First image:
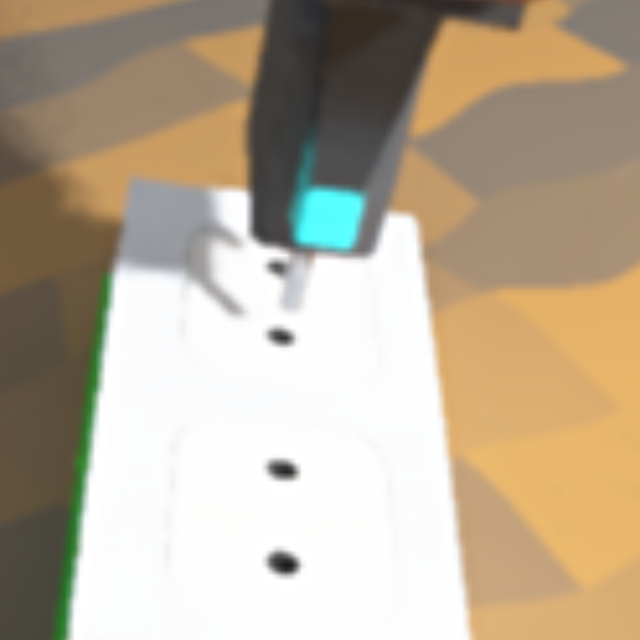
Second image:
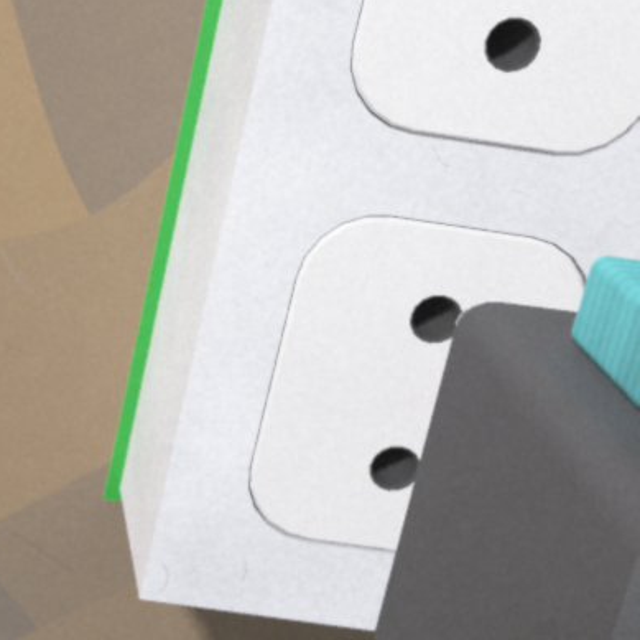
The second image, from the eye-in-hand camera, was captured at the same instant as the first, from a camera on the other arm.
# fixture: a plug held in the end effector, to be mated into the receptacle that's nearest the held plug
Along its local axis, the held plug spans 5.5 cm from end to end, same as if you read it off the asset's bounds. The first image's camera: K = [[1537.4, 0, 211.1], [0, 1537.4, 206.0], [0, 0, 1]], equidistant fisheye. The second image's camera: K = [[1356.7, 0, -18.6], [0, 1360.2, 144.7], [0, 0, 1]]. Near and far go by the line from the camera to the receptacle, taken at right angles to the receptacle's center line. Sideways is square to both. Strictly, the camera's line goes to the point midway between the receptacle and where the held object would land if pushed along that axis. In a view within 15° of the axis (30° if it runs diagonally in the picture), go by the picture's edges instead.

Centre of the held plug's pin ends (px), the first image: (288, 273)
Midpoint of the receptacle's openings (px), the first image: (280, 301)
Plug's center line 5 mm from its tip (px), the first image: (293, 249)
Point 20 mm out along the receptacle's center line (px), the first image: (302, 206)
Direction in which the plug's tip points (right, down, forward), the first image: [-0.15, 0.81, 0.56]
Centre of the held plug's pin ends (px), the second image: (452, 404)
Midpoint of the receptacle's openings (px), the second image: (415, 395)
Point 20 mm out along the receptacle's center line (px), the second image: (476, 490)
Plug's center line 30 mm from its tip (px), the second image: (569, 573)
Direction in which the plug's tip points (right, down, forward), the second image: [0.00, -0.30, 0.95]
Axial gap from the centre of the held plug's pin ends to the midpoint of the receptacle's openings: 9 mm
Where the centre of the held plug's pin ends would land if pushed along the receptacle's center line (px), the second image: (426, 366)
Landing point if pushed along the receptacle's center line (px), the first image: (278, 315)

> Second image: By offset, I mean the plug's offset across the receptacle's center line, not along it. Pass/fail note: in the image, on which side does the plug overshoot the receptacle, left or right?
Right

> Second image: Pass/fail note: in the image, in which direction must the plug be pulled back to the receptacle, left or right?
Left

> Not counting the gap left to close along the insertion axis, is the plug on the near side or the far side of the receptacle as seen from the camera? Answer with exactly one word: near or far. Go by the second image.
near

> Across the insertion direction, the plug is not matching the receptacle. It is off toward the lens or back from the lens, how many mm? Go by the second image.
Toward the lens, 2 mm.

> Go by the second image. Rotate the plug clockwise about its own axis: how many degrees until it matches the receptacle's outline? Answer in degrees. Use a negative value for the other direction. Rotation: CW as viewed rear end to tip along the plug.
1.0

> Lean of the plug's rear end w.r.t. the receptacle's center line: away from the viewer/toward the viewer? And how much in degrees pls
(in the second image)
Away, 0.1°

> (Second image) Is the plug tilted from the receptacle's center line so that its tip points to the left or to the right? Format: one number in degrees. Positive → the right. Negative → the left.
-0.1
